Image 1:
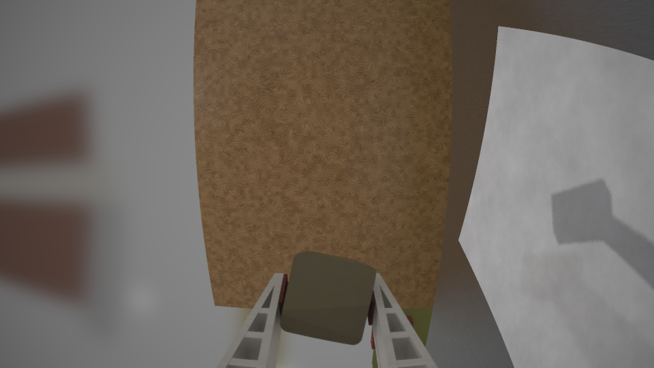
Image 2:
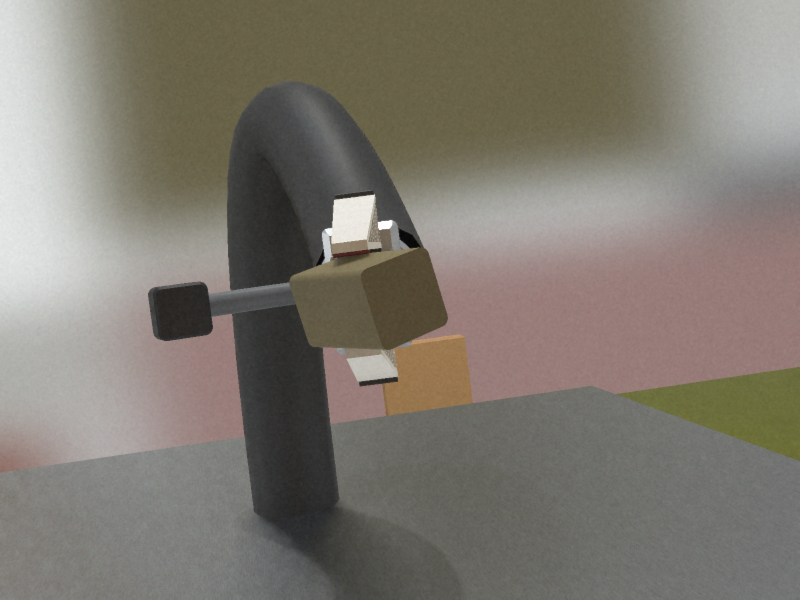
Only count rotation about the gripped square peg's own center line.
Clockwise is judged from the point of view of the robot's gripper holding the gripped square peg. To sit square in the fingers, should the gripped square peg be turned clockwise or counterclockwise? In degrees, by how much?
counterclockwise, 12 degrees

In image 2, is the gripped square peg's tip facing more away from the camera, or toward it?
toward

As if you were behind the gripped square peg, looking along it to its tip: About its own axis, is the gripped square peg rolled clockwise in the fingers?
yes
